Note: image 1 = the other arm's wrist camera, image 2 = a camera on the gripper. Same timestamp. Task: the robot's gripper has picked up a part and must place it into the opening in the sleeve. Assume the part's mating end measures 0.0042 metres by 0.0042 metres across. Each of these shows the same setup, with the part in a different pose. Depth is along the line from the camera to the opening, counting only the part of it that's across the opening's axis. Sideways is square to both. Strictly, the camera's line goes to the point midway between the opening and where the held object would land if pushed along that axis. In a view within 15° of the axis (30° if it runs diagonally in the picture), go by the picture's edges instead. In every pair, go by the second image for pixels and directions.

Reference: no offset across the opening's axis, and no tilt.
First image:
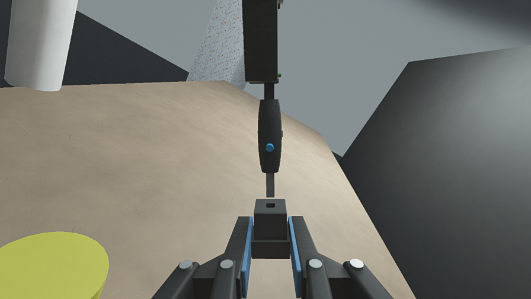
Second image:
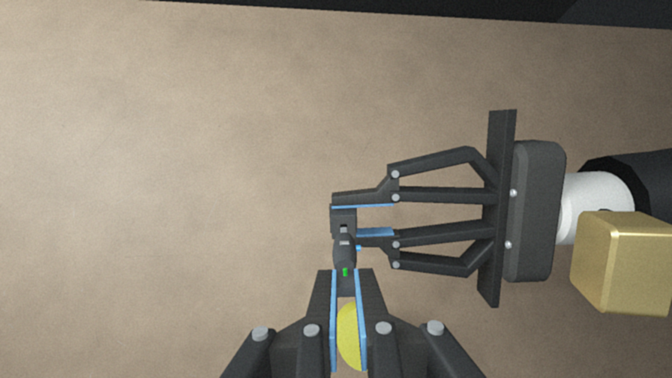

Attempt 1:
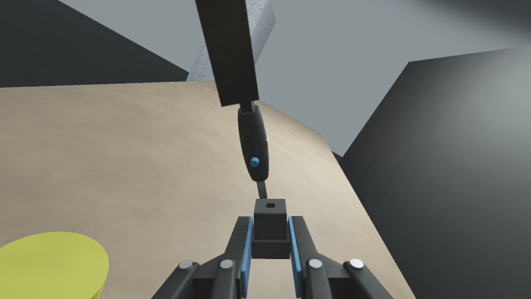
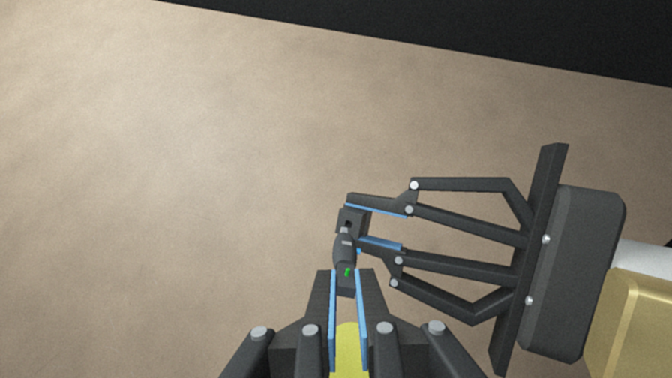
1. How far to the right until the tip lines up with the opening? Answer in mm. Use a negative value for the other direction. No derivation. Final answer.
+1.7
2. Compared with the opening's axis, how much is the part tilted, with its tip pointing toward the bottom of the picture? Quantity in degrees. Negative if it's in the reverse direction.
-9
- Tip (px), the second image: (343, 230)
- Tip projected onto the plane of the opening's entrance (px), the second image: (346, 228)

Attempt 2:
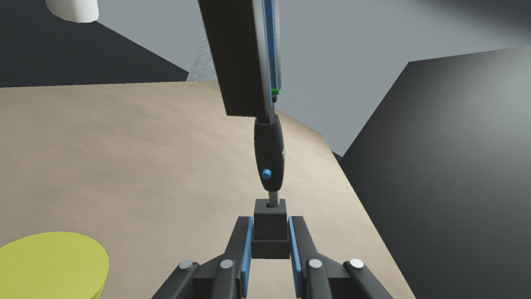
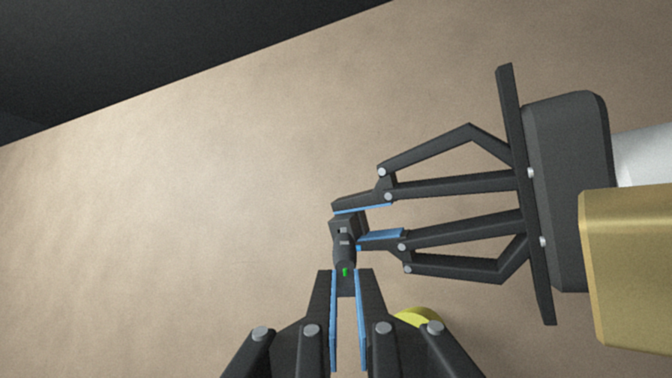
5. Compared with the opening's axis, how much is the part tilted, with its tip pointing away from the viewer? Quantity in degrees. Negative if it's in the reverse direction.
+18
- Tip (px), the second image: (343, 230)
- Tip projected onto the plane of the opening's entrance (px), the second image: (345, 228)

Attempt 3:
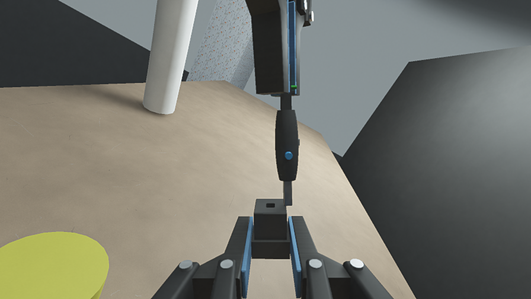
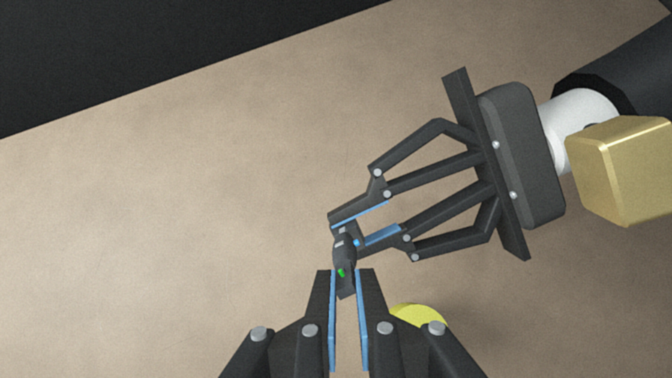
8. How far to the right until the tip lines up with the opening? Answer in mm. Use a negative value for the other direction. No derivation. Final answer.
+1.8
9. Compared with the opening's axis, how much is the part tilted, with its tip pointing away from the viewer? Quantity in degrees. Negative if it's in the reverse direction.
-2
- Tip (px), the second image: (343, 230)
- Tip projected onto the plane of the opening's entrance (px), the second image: (343, 230)

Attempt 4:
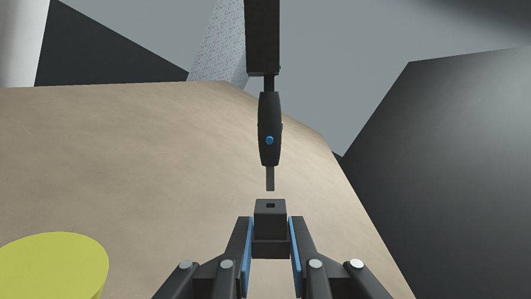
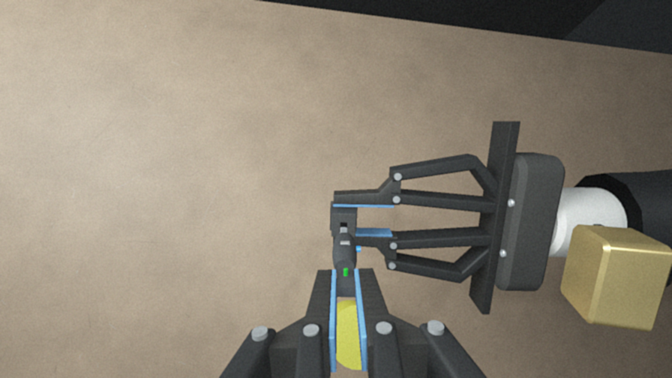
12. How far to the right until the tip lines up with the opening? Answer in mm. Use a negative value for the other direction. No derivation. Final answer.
0.0
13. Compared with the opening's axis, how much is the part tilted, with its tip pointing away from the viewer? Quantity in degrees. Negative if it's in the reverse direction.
0
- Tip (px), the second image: (343, 230)
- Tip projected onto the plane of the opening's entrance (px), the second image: (343, 225)

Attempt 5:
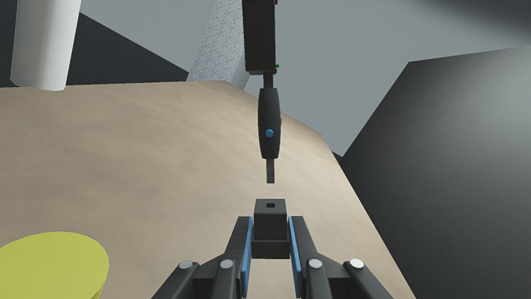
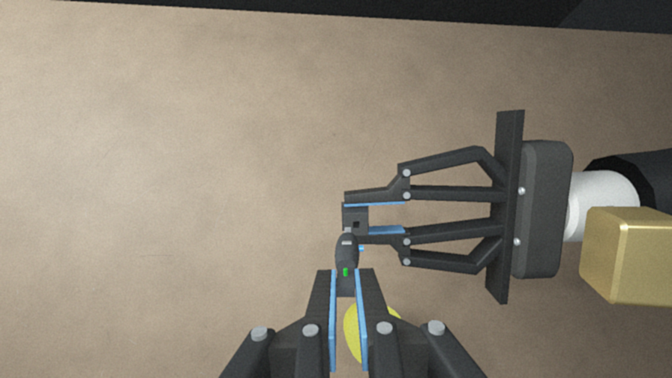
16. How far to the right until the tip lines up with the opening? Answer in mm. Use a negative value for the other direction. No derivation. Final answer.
+5.5
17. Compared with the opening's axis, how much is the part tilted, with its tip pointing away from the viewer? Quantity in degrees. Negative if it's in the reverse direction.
-1
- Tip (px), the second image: (348, 230)
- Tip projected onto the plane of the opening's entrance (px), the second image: (347, 224)
